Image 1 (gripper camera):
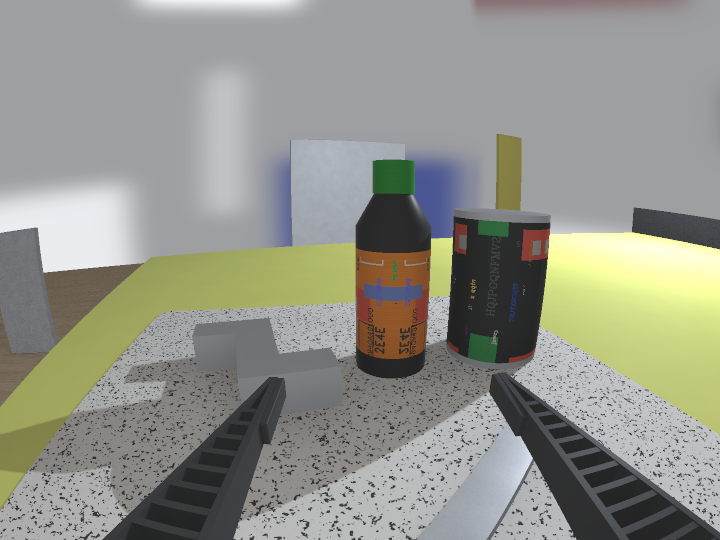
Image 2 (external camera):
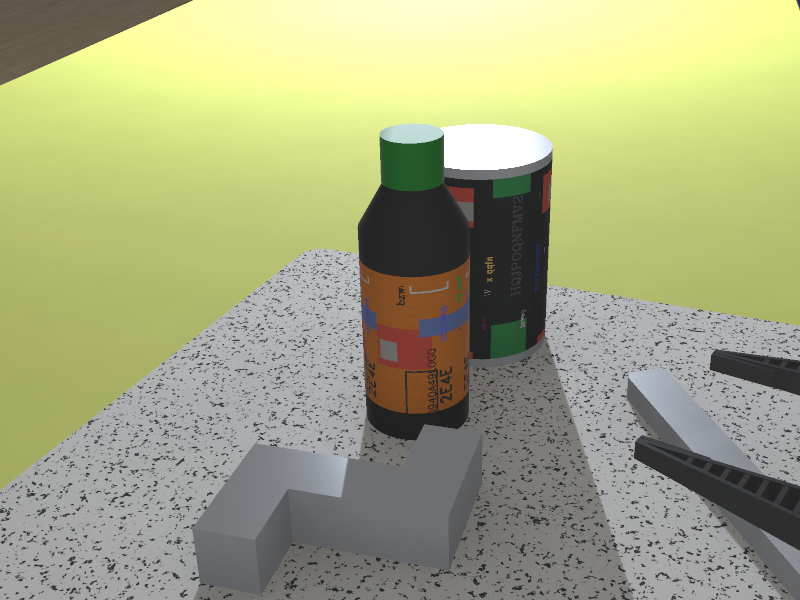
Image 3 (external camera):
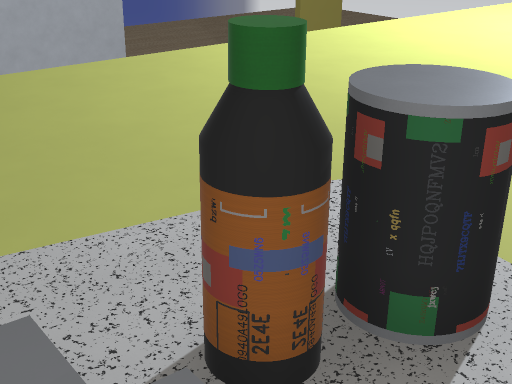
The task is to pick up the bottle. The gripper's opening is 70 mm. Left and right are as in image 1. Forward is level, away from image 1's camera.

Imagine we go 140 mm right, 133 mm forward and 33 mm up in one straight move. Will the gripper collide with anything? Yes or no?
Yes
